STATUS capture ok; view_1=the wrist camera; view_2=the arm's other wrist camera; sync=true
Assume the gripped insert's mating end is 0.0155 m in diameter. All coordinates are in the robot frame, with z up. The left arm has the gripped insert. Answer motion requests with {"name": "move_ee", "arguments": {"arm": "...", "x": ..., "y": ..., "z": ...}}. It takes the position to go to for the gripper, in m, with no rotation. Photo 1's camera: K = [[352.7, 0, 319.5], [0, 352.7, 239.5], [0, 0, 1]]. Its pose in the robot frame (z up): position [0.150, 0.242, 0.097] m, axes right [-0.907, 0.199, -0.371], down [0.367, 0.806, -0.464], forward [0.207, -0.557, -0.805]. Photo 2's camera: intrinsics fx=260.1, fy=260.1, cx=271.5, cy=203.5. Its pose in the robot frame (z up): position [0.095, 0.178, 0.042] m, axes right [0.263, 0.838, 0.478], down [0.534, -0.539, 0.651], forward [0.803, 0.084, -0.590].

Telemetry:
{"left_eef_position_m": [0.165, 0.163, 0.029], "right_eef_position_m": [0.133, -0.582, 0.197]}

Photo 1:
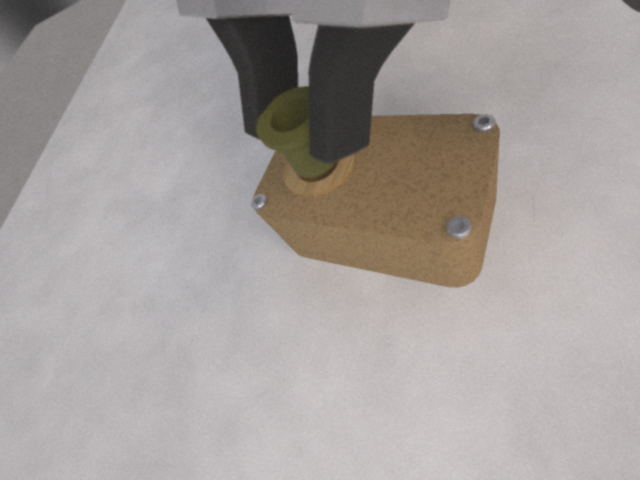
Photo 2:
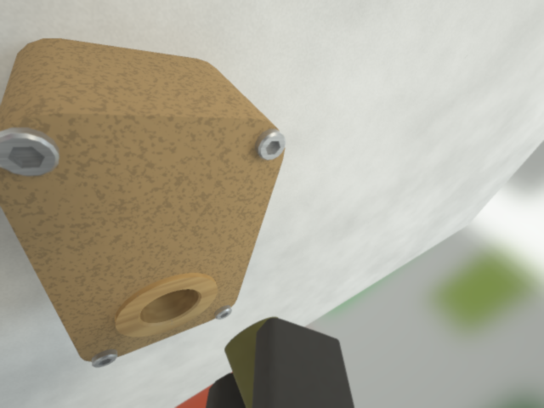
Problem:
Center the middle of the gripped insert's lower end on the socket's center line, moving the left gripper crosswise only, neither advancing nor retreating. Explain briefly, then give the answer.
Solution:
Now at [0.165, 0.163, 0.029]
Move by [0.004, -0.020, 0.000]
x: 0.165 + 0.004 = 0.169
y: 0.163 - 0.020 = 0.143
z: 0.029 + 0.000 = 0.029
Answer: {"name": "move_ee", "arguments": {"arm": "left", "x": 0.169, "y": 0.143, "z": 0.029}}

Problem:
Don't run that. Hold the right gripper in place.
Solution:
{"name": "move_ee", "arguments": {"arm": "right", "x": 0.133, "y": -0.582, "z": 0.197}}
